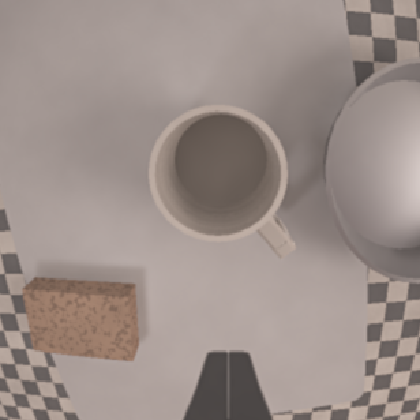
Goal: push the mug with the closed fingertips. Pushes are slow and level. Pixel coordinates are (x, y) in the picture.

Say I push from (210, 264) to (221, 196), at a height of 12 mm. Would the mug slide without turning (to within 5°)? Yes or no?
Yes
